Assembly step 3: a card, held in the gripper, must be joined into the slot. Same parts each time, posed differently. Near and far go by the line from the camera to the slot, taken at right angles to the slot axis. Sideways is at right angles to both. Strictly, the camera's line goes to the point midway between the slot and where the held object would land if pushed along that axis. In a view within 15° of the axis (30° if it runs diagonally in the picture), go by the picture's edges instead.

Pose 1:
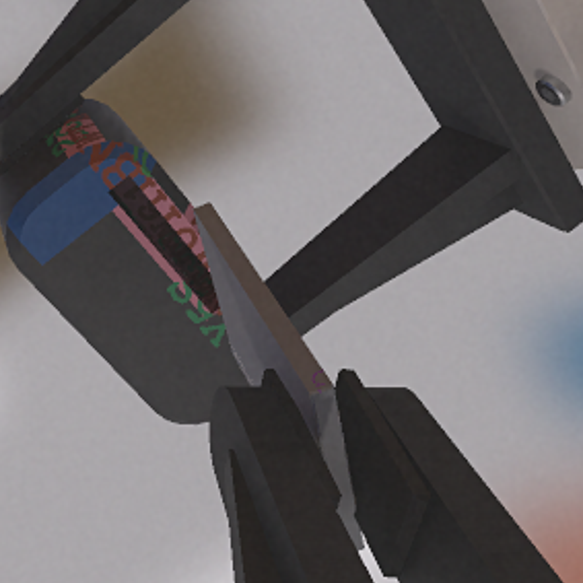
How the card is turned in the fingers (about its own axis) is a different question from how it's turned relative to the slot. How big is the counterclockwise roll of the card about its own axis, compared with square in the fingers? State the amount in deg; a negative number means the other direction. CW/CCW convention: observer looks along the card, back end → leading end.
21.6
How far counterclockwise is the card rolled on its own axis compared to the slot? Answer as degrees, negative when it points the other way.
-18.8
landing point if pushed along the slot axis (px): x=188, y=237
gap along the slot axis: 13.1 mm

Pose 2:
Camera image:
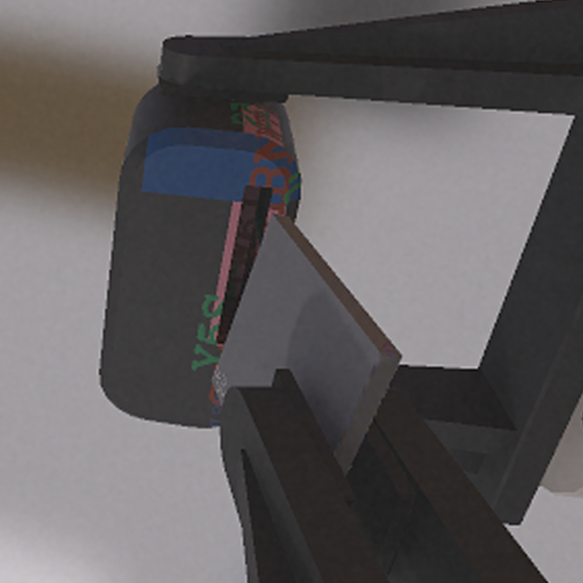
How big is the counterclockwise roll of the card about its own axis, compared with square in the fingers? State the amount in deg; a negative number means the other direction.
-10.2
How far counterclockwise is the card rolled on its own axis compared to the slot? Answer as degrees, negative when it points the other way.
-9.4
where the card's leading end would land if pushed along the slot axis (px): x=245, y=255
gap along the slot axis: 11.8 mm

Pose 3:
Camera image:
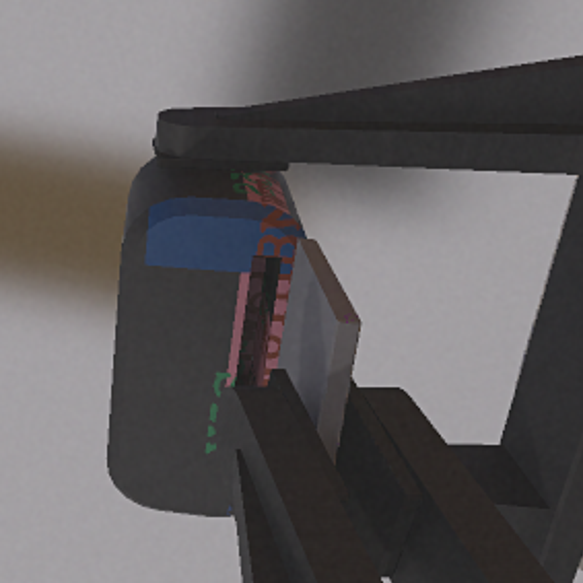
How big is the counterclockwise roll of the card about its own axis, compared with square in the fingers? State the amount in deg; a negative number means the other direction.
-2.8
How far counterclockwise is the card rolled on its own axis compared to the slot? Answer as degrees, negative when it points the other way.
-1.6
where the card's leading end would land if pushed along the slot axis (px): x=289, y=321
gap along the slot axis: 2.5 mm

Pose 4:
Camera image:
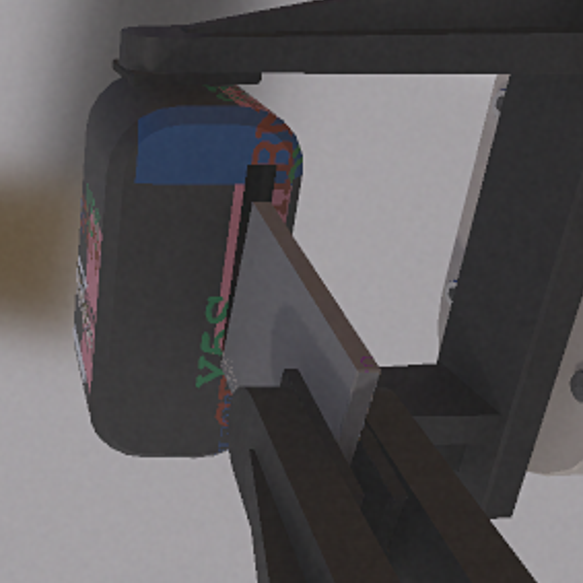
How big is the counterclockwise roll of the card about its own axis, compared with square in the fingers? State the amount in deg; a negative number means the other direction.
0.0
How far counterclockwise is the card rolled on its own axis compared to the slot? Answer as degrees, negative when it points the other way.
0.0
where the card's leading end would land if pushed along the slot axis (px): x=240, y=282
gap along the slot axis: 1.6 mm

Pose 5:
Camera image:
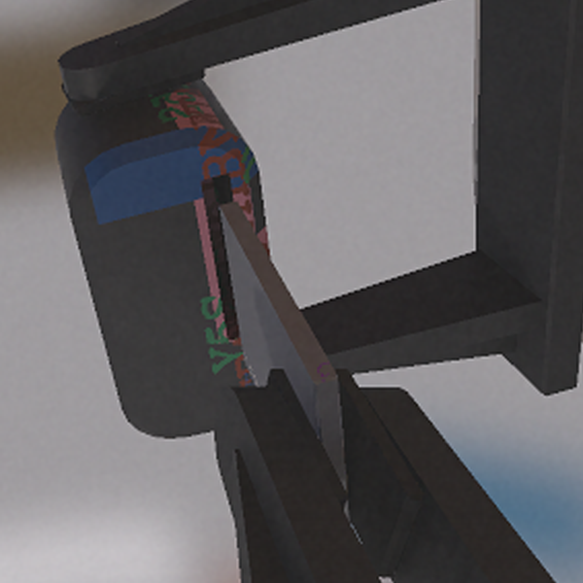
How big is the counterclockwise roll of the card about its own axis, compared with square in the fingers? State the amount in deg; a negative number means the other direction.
16.9
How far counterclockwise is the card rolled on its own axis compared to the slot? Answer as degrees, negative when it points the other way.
0.0
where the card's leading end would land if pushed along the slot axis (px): x=229, y=261
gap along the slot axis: 5.3 mm

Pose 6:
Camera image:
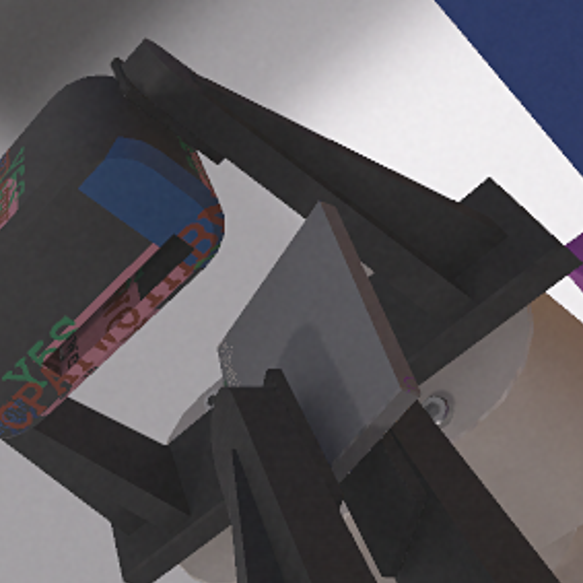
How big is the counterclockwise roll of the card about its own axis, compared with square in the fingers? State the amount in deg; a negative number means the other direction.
-19.0
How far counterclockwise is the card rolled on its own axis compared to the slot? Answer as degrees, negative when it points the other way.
17.0
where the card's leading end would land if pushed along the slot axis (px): x=269, y=275
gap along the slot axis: 1.2 mm
